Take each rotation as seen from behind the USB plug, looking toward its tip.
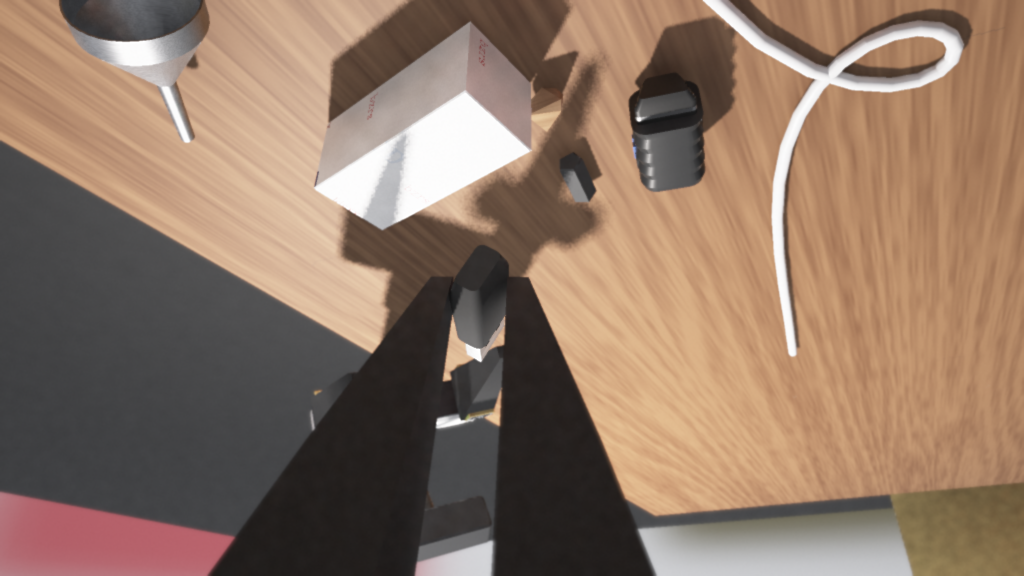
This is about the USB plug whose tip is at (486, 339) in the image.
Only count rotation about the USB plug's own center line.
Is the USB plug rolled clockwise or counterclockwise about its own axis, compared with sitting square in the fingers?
Clockwise

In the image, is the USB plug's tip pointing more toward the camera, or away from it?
Away

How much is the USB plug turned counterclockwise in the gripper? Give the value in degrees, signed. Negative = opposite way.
-29
